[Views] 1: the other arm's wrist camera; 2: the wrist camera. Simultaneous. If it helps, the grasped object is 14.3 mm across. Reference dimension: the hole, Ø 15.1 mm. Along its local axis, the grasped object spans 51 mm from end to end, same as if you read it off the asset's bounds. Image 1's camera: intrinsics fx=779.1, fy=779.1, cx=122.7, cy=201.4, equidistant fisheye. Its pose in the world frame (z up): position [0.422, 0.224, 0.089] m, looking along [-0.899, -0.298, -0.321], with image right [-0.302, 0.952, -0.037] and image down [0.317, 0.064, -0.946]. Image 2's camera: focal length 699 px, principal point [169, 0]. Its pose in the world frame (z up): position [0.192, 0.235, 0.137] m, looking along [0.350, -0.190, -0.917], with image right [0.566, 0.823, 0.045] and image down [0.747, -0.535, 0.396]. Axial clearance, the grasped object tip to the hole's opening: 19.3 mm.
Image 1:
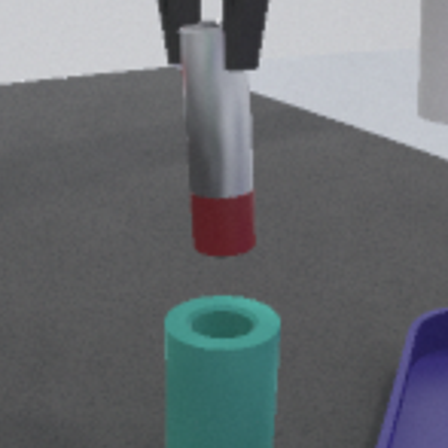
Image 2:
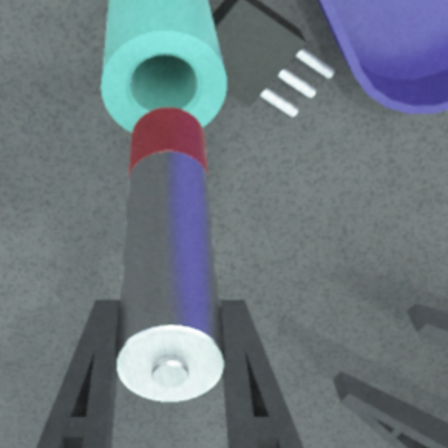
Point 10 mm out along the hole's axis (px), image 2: [166, 111]
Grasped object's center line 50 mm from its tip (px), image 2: [170, 367]
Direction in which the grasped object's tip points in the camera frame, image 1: [0.09, 0.95, 0.31]
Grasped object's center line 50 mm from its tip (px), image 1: [212, 26]
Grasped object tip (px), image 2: [167, 136]
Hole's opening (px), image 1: [222, 321]
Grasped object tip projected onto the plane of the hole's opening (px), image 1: [223, 320]
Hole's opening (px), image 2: [164, 87]
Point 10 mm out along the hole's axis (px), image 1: [223, 283]
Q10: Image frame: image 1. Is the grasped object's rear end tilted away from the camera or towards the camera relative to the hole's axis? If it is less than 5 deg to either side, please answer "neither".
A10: neither
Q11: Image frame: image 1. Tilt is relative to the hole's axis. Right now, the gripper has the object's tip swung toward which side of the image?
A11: Right
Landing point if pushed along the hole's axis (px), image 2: [164, 86]
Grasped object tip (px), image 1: [224, 246]
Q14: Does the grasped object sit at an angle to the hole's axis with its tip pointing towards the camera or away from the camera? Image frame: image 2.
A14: Towards
